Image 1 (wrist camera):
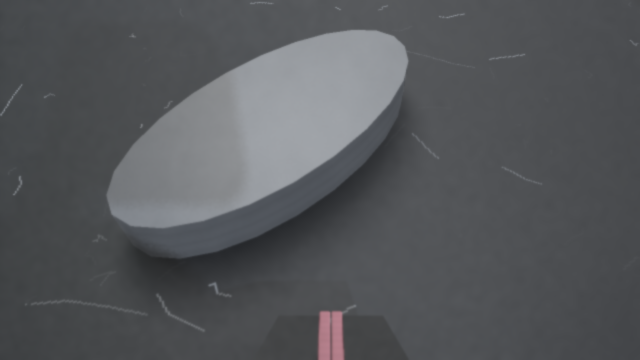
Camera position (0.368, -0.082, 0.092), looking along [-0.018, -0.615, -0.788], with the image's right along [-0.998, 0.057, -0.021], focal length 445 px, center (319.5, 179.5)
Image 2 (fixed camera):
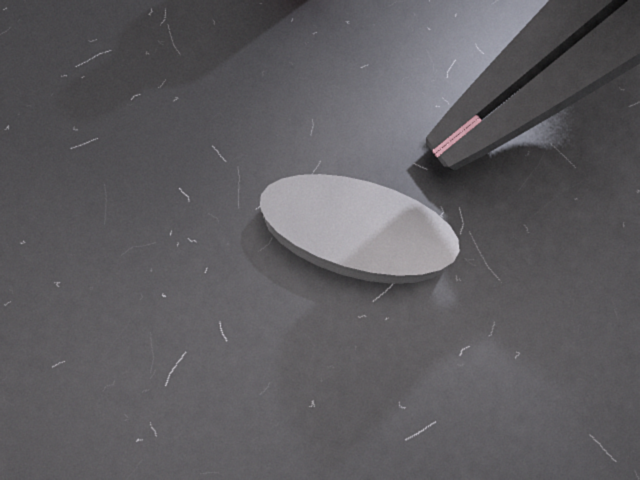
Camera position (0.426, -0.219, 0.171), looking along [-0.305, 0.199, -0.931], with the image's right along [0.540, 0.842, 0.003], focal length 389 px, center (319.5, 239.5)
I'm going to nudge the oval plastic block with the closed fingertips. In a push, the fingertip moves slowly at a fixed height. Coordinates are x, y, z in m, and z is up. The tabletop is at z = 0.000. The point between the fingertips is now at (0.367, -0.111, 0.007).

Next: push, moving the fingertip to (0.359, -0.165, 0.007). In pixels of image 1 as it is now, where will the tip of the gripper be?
(343, 129)

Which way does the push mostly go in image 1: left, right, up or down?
up

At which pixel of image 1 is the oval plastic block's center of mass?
(278, 128)

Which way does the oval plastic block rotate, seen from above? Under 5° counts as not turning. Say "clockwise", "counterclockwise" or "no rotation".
counterclockwise

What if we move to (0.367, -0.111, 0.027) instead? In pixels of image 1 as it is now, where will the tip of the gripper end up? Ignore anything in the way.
(330, 291)

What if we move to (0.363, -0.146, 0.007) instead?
(334, 188)

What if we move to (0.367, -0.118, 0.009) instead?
(328, 298)

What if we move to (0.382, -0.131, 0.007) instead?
(251, 246)
